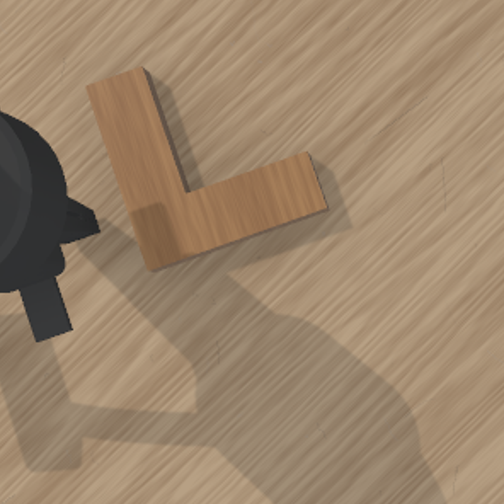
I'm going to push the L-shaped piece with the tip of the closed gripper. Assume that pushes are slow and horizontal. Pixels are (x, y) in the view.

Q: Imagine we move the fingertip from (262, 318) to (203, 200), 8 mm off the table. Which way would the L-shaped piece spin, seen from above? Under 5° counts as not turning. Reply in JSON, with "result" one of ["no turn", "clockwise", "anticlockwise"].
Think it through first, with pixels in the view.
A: In the view, it goes mostly up.
The center of mass is at (192, 182).
The push's line passes through the center of mass.
Pushing up, through the center of mass, slides it with almost no turn.
Answer: {"result": "no turn"}
